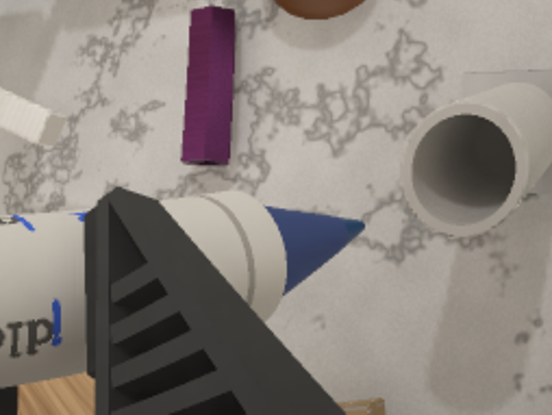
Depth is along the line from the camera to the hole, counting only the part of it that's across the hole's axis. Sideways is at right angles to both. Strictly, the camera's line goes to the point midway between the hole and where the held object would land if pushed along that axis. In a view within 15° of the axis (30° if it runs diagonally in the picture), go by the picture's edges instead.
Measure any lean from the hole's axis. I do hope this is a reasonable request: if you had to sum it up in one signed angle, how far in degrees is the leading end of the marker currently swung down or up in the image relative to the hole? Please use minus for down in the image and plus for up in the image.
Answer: -8°
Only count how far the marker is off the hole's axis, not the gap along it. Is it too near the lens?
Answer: No
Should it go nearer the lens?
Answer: Yes
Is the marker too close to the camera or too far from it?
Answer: Too far
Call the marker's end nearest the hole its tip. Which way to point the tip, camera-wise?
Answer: Away from the camera.
